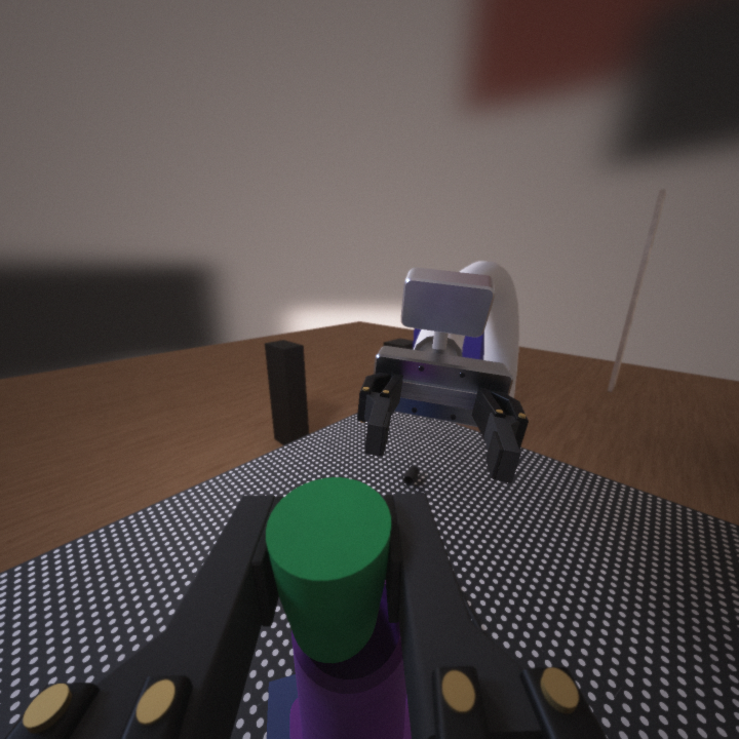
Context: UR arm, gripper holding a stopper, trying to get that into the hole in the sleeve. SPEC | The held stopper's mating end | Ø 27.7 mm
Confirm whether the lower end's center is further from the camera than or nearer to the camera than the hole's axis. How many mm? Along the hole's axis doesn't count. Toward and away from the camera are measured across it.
0.2 mm nearer
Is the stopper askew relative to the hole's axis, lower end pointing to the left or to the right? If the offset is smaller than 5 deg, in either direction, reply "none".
none
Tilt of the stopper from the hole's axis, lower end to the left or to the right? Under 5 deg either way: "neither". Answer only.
neither
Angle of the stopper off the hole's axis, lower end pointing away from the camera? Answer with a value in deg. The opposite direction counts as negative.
3
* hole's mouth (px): (351, 617)
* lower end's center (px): (334, 610)
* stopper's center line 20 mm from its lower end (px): (332, 559)
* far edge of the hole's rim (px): (349, 571)
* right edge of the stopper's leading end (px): (376, 605)
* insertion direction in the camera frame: [0.00, 0.95, 0.31]
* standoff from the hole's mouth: 3.6 mm
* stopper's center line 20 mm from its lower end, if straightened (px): (332, 555)
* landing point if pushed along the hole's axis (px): (335, 619)
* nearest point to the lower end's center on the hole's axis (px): (351, 608)
